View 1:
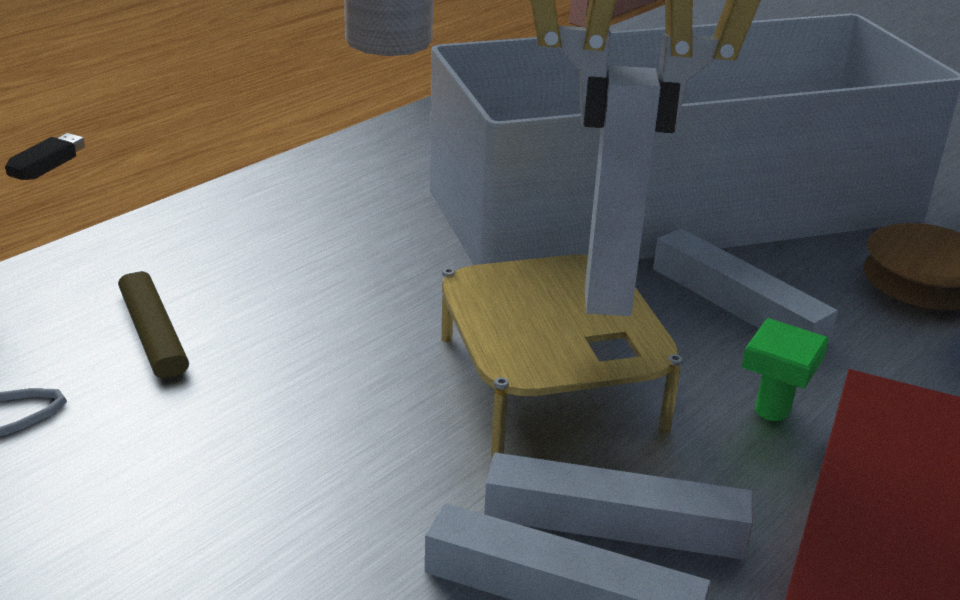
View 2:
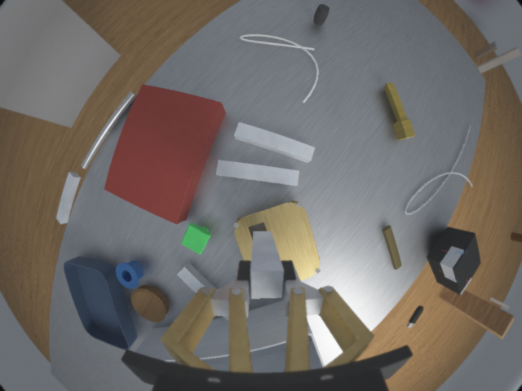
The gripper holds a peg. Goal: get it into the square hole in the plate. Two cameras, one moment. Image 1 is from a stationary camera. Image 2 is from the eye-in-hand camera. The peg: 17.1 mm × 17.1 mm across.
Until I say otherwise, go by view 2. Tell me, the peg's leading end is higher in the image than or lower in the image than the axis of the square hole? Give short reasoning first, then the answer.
Leading end at [262, 239], square hole at [258, 232]
Gap along the axis ≈ 17.5 mm
Pushed straight in, it lands at [261, 235]
Its miss has a component of 3.1 px toward the bottom of the picture
Scale that way ≈ 0.92 px/mm
Offset = 3.1 / 0.92 = 3.4 mm
=> Lower

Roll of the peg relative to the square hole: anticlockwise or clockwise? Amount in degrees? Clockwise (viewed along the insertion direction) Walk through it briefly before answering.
Across its leading end, its midline runs from [253, 239] to [271, 239]
Matched to the square hole, that would run from [253, 242] to [270, 237]
So it's rolled about 18° clockwise
=> Clockwise, 18°

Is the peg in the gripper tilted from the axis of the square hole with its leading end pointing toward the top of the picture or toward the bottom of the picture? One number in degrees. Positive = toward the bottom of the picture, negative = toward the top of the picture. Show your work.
Leading end at [262, 239]
50 mm back along its center line: [264, 257]
If it were straight, that would be at [264, 257]
The difference has a component of 0.0 px toward the top of the picture
At about 1.28 px/mm, that's 0.0 / 1.28 = 0.0 mm
Its tail end leans asin(0.0 / 50) = 0° that way
=> 0

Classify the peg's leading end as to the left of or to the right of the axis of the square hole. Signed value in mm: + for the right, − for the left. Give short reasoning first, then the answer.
Leading end at [262, 239], square hole at [258, 232]
Gap along the axis ≈ 17.5 mm
Pushed straight in, it lands at [261, 235]
Its miss has a component of 3.3 px to the right
Scale that way ≈ 0.96 px/mm
Offset = 3.3 / 0.96 = 3.4 mm
=> 3.4
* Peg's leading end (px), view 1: [607, 303]
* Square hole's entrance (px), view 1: [612, 346]
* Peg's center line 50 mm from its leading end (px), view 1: [620, 186]
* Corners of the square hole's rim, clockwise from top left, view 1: [584, 336], [625, 331], [641, 356], [599, 361]
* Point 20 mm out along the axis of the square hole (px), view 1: [617, 303]
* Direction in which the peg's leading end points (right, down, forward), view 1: [-0.04, 0.84, 0.54]
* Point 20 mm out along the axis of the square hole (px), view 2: [258, 237]
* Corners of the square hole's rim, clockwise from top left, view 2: [248, 227], [263, 222], [268, 237], [253, 242]
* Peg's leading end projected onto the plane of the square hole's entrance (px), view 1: [603, 341]

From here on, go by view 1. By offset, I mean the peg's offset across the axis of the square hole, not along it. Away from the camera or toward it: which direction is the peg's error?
Away from the camera.
